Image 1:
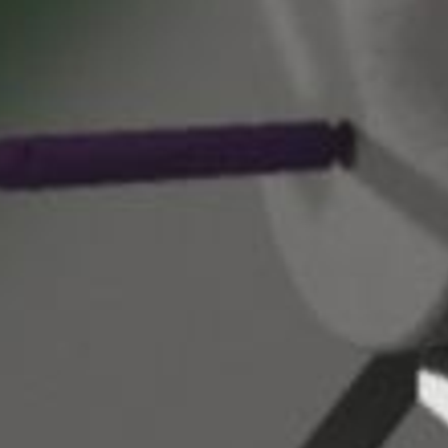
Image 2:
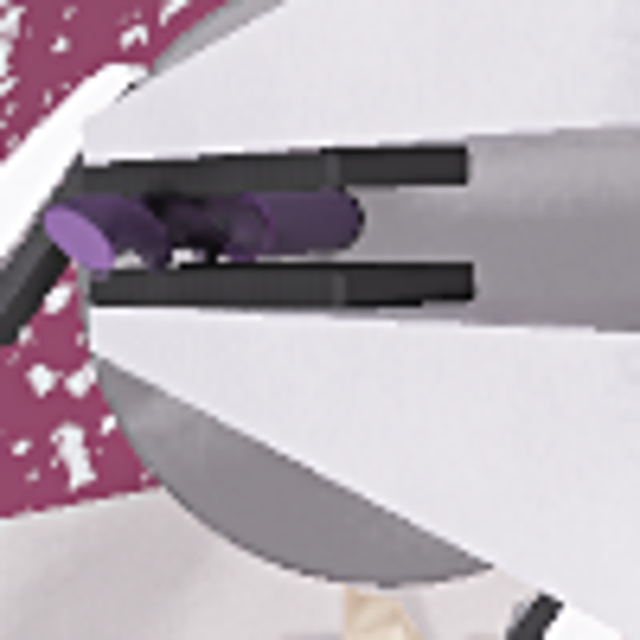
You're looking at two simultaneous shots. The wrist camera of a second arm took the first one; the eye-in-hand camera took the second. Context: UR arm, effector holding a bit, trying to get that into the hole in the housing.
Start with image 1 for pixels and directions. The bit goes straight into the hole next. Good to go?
Yes. It's lined up and straight, so slide it straight in.

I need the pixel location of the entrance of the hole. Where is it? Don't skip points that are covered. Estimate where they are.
[345, 144]

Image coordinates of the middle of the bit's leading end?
[330, 145]

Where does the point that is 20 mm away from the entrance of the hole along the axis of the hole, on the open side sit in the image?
[153, 157]

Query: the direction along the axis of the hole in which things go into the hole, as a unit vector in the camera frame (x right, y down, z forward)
[0.87, 0.01, 0.50]

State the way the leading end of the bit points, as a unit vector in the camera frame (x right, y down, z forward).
[0.87, 0.01, 0.50]

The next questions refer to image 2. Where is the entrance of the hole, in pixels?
[332, 220]

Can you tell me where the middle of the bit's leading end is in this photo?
[329, 220]

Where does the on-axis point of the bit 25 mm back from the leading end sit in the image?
[257, 225]

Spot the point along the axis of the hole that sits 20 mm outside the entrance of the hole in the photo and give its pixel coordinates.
[275, 225]

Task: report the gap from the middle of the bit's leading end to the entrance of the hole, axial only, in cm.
0.16

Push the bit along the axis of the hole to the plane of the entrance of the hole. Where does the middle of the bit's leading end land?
[333, 219]

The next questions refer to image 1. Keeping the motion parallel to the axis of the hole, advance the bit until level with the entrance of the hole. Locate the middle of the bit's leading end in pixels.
[344, 144]
